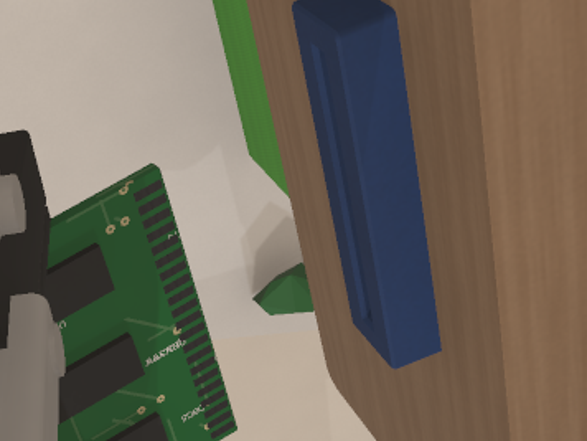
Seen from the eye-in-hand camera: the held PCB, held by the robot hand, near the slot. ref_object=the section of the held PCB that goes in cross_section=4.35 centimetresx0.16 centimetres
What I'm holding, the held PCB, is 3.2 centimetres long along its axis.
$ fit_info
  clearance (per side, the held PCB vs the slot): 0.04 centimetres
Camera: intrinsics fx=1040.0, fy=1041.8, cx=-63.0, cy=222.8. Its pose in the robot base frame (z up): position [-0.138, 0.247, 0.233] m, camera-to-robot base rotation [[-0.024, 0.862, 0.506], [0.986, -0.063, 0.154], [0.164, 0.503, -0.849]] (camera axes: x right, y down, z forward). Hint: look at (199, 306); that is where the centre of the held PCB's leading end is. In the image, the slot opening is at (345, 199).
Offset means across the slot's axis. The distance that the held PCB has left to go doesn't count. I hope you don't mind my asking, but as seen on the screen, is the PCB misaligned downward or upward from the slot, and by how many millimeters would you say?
Downward, 5.5 mm
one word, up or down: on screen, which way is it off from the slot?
down
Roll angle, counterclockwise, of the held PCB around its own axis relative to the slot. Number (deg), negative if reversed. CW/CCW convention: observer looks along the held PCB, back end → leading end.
0
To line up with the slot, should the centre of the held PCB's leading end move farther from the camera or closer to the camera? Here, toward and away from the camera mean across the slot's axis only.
farther
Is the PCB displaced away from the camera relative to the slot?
No
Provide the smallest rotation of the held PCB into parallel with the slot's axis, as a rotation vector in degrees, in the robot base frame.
[10, 4, 0]
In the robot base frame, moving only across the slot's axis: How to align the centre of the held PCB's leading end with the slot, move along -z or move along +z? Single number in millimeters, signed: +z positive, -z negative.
-8.2
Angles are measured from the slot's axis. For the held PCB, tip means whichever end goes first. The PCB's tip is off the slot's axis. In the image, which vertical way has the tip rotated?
Up
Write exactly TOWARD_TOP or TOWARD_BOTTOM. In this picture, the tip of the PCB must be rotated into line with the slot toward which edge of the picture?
TOWARD_BOTTOM
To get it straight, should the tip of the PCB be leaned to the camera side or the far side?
Lean it 9° to the camera side.
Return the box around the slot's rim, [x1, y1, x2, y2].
[313, 48, 372, 328]
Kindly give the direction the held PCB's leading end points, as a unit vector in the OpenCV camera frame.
[0.87, -0.47, 0.12]
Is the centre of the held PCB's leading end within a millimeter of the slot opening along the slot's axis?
no
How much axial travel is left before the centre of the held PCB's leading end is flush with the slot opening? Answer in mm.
23.5 mm
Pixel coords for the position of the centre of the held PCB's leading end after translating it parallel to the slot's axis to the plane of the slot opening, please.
(378, 233)
